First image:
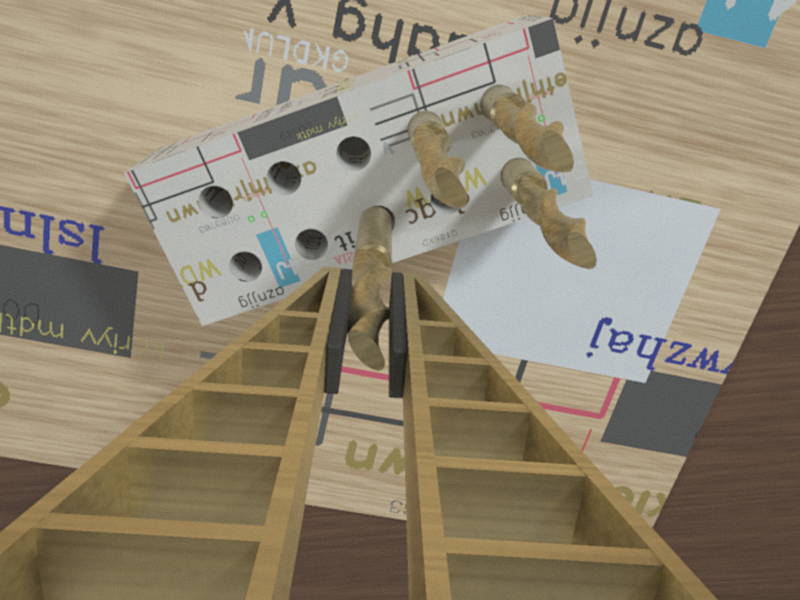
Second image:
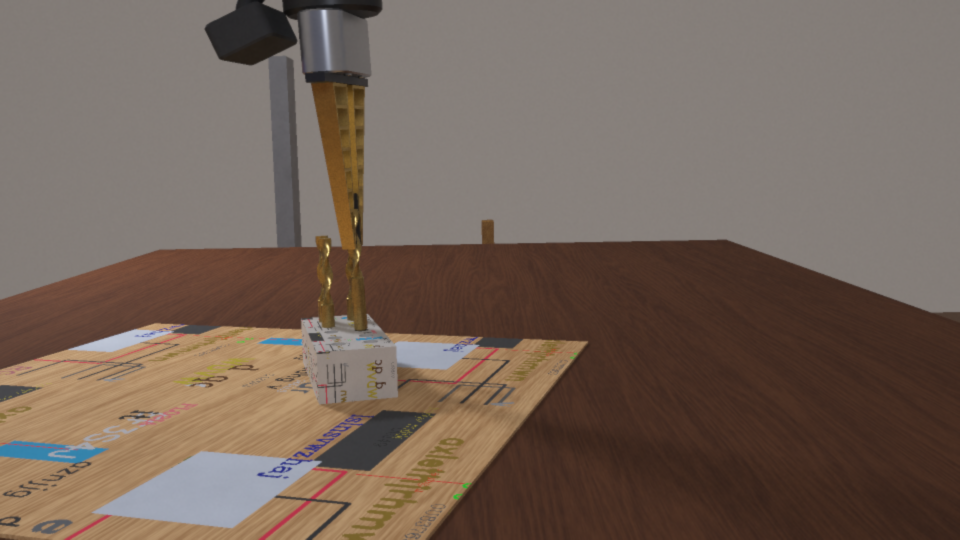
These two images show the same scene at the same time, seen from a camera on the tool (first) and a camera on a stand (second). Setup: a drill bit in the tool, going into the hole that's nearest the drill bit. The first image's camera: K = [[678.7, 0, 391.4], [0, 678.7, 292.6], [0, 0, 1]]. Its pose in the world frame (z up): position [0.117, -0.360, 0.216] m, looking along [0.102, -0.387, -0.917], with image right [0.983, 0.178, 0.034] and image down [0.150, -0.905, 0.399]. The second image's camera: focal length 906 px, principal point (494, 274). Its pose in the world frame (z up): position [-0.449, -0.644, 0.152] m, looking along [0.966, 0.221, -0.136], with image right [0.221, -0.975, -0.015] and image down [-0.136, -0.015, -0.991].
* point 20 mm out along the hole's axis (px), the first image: (379, 245)
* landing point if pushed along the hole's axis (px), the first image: (375, 221)
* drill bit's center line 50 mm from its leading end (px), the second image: (355, 258)
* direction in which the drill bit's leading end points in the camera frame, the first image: [0.00, -0.36, 0.93]
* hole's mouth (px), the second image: (361, 329)
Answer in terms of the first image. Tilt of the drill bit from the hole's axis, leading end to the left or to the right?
right
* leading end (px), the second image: (361, 329)
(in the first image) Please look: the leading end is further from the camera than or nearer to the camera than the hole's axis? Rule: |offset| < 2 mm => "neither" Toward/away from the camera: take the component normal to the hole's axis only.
neither
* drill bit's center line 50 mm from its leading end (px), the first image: (371, 282)
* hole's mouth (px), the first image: (378, 221)
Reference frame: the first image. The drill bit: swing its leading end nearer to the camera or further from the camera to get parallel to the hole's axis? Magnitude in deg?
nearer, 2 degrees
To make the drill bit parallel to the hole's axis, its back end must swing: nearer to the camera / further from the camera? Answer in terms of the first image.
further
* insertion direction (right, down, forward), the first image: [-0.03, -0.40, 0.92]
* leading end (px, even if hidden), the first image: (375, 221)
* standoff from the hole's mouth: 0.3 mm
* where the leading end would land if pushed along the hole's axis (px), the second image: (361, 330)
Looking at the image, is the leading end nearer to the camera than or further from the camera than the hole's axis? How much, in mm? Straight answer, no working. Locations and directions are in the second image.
nearer, 0.9 mm
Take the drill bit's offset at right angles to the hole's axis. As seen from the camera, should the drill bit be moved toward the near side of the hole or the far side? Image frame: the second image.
far
